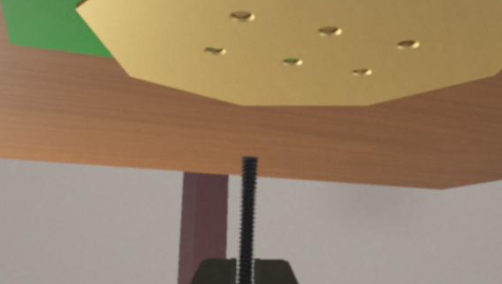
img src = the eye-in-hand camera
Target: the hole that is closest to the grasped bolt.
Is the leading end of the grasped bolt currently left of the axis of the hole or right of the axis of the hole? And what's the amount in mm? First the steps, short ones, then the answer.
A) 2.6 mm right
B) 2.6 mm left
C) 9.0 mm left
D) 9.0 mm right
Tip at [250, 157], hole at [241, 16]
Gap along the axis ≈ 34.8 mm
Pushed straight in, it lands at [252, 17]
Its miss has a component of 10.6 px right
Scale that way ≈ 4.06 px/mm
Offset = 10.6 / 4.06 = 2.6 mm
Answer: A
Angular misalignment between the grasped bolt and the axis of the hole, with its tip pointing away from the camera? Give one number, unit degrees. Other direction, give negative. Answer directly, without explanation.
-2
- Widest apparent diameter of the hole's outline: 21 px
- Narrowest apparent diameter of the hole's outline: 9 px
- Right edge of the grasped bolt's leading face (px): [258, 157]
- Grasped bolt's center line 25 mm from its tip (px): [245, 274]
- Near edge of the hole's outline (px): [241, 12]
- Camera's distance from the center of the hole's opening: 13.0 cm
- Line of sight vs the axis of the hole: 64 degrees
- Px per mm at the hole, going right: 4.1
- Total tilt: 3 degrees
